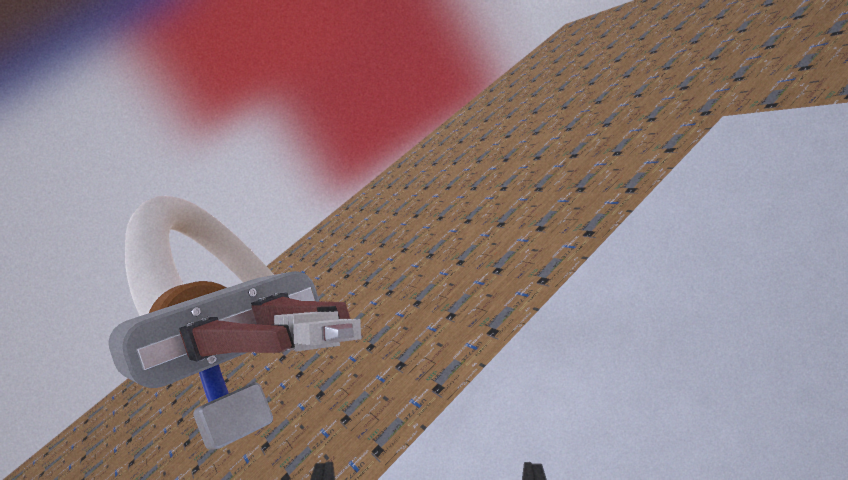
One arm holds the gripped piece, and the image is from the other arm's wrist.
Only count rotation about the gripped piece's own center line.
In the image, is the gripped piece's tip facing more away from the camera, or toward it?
toward
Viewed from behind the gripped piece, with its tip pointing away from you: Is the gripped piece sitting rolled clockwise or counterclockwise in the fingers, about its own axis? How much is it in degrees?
15.1° counterclockwise
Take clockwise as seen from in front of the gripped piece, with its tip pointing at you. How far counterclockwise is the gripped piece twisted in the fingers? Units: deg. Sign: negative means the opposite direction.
-15.1
